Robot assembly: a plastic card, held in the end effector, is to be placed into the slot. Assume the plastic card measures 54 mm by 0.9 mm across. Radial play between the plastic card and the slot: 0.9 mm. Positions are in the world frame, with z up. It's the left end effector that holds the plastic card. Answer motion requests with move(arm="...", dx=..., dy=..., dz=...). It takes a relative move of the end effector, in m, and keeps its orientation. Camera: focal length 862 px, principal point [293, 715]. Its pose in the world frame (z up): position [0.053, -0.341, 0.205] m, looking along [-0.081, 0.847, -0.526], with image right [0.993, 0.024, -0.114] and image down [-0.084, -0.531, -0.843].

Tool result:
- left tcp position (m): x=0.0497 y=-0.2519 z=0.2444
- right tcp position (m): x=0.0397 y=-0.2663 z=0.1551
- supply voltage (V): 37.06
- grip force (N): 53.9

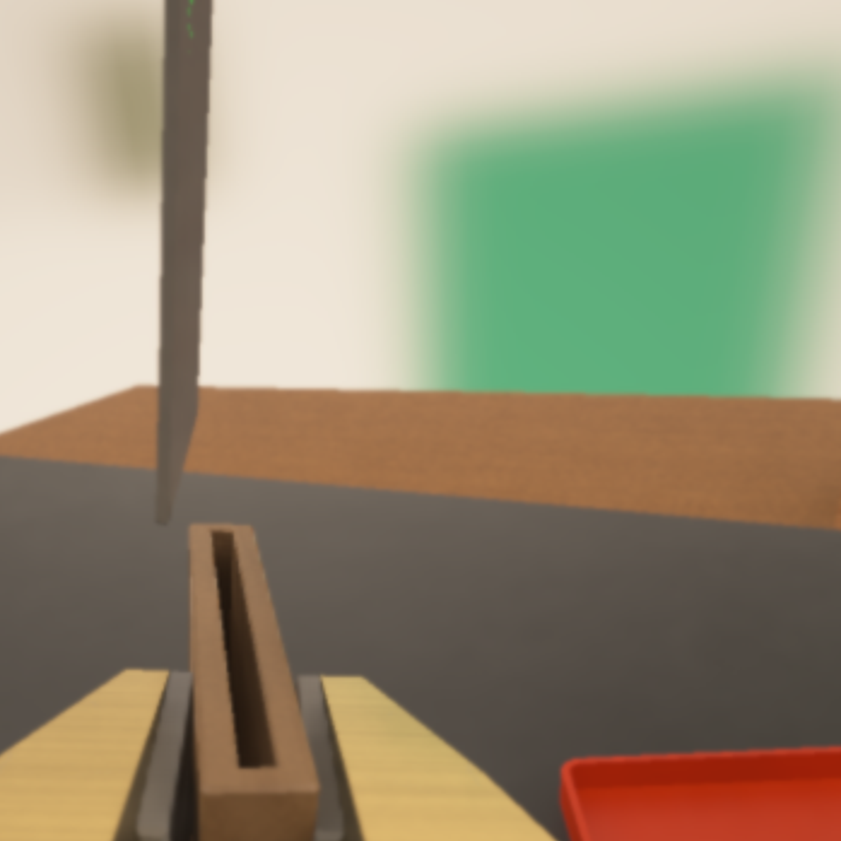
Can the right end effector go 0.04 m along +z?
move(arm="right", dx=0.0000, dy=0.0000, dz=0.0400)
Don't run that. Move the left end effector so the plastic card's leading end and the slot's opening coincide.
move(arm="left", dx=0.0034, dy=-0.0061, dz=-0.0146)
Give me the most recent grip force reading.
53.9 N
